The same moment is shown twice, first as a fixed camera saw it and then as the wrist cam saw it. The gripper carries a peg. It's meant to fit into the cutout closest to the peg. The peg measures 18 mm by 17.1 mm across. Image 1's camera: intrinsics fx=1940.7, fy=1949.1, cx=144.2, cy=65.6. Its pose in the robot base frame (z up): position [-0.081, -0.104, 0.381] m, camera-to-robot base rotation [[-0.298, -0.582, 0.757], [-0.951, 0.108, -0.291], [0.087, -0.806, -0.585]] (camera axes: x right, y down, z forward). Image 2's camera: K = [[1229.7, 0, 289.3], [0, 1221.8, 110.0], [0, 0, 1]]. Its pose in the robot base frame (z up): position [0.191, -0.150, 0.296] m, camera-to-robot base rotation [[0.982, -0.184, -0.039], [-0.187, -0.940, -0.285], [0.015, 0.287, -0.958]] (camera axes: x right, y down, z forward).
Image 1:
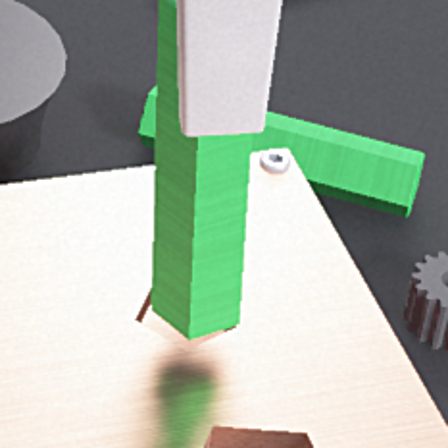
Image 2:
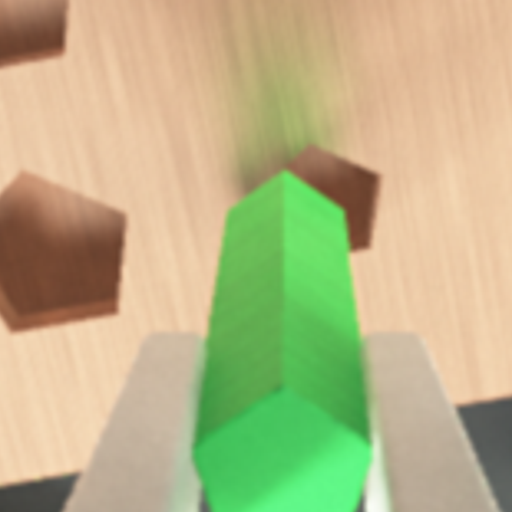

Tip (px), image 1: [197, 308]
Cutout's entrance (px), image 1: [185, 312]
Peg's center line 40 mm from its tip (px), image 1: [205, 152]
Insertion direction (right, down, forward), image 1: [-0.09, 0.81, 0.59]
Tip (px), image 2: [284, 228]
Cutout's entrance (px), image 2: [322, 206]
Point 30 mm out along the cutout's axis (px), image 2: [330, 285]
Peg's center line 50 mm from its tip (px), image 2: [283, 361]
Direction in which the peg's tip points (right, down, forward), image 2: [0.00, -0.22, 0.98]
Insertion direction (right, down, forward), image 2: [-0.02, -0.29, 0.96]
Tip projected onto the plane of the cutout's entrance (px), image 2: [284, 212]
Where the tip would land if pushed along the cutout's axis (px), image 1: [194, 333]

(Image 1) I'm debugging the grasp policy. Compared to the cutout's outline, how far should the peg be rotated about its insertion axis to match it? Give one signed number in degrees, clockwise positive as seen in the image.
-11°

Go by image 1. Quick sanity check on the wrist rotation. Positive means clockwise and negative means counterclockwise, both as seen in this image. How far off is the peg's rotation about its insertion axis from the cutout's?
11°

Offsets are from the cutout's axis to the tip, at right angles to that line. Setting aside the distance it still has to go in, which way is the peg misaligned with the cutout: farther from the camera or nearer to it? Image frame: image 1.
Nearer

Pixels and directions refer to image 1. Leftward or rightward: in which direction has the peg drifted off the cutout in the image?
Rightward

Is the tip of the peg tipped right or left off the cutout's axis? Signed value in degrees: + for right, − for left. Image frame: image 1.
4
